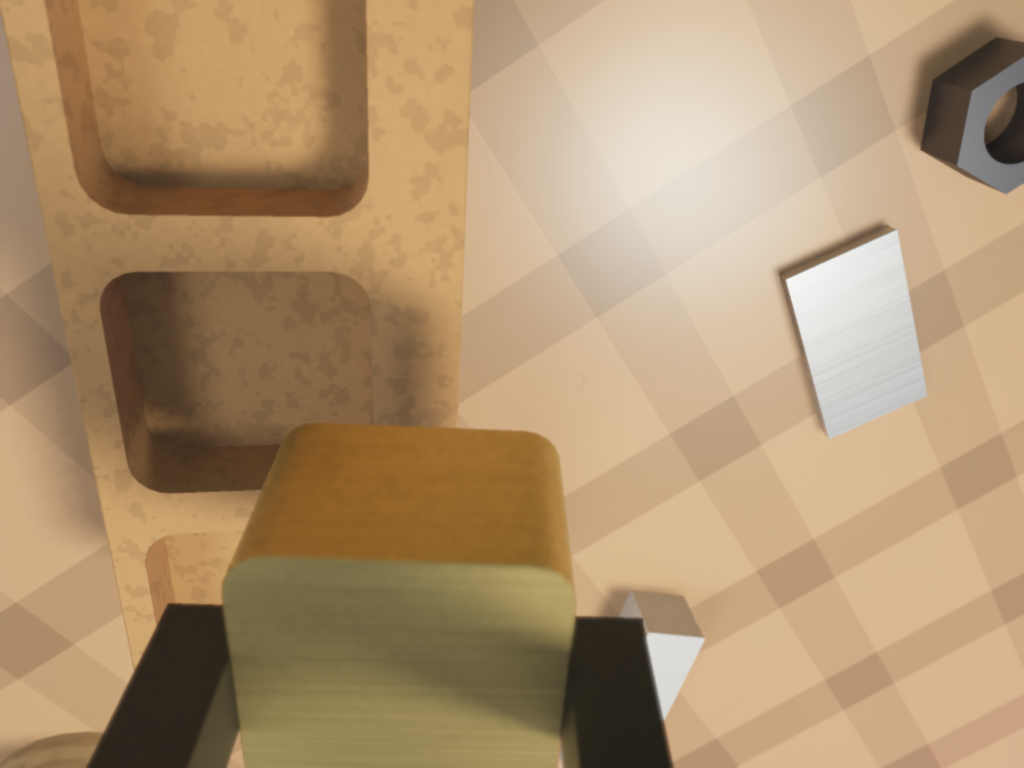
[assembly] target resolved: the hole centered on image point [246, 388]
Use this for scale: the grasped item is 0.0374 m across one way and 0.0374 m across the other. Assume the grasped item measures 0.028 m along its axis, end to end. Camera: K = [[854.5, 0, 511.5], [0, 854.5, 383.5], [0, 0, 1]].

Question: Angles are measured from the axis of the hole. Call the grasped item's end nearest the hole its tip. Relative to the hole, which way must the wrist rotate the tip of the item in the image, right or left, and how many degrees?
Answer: Left, 9 degrees
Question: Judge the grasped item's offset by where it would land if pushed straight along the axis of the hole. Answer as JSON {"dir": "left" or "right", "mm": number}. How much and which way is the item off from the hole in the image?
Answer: {"dir": "right", "mm": 26}
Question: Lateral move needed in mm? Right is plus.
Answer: -26 mm
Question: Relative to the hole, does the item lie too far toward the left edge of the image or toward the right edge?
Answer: It lies too far toward the right edge.
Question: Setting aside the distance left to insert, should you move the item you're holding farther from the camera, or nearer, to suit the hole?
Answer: Nearer
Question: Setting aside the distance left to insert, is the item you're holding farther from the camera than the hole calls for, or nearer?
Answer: Farther
